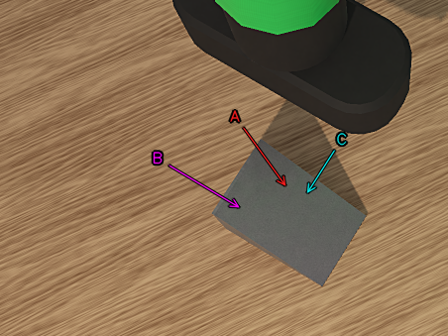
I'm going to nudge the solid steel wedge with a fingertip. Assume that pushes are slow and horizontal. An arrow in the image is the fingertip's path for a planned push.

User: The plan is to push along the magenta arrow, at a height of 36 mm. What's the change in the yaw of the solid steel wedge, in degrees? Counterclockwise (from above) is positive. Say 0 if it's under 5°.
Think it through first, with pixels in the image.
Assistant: The push goes from (169, 165) to (238, 206).
In the image, it goes mostly right.
The center of mass is at (279, 209). Projected to the push's height, it's at (275, 201).
The push's line passes below the center of mass.
Pushing right, below the center of mass, turns it counterclockwise.
Answer: 11
